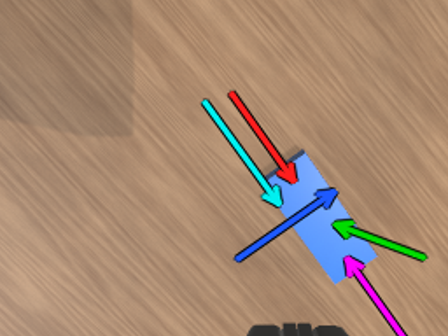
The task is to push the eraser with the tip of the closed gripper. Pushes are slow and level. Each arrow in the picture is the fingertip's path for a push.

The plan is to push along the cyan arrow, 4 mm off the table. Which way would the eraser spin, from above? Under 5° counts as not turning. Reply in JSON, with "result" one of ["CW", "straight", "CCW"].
{"result": "CCW"}

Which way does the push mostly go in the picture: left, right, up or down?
down

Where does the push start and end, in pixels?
From [205, 102] to [278, 203]
